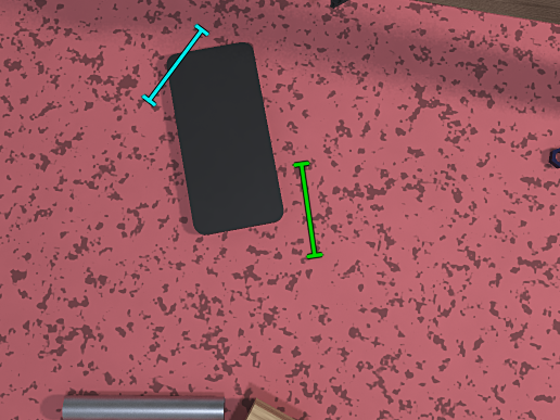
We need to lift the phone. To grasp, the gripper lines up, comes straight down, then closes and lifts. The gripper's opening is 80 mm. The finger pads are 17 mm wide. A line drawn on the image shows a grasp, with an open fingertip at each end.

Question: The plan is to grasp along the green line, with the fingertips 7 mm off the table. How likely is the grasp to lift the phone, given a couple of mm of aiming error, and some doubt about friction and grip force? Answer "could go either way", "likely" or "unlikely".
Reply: unlikely
